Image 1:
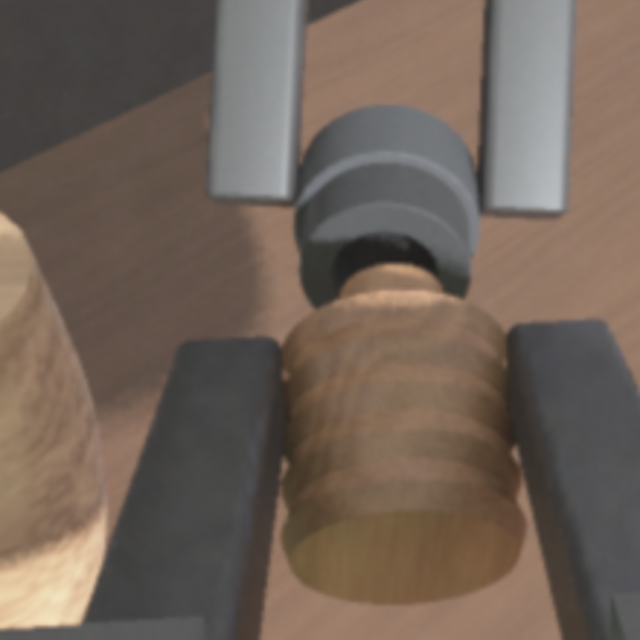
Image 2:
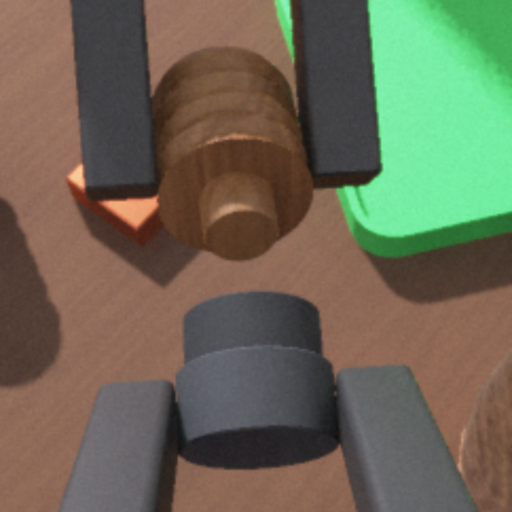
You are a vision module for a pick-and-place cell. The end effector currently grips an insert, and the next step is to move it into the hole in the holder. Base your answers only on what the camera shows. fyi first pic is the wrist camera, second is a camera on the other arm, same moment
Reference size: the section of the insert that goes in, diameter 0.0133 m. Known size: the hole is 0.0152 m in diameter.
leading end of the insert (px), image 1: (391, 293)
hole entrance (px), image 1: (385, 275)
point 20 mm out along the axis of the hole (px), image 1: (382, 371)
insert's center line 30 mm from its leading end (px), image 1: (402, 506)
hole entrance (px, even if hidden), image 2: (251, 317)
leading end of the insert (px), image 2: (241, 236)
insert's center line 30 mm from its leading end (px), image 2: (224, 124)
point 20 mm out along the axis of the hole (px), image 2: (244, 216)
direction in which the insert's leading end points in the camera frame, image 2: [0.13, 0.78, -0.61]
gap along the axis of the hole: 12.5 mm
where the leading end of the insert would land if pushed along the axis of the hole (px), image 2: (245, 302)
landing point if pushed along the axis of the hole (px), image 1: (392, 236)

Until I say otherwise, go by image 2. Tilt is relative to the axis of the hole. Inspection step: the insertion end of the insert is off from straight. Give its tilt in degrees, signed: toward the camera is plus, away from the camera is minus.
17°

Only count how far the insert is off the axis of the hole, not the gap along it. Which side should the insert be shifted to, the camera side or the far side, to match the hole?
The far side, 6.8 mm.

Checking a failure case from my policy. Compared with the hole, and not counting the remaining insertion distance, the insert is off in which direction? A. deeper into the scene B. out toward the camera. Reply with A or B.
B

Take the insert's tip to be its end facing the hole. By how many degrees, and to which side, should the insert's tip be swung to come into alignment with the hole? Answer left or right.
4 degrees, left

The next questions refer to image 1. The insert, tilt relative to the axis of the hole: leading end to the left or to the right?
left

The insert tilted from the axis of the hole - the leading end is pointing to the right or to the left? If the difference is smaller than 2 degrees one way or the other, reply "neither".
left

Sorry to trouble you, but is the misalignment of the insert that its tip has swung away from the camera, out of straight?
No

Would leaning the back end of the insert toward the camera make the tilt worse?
No
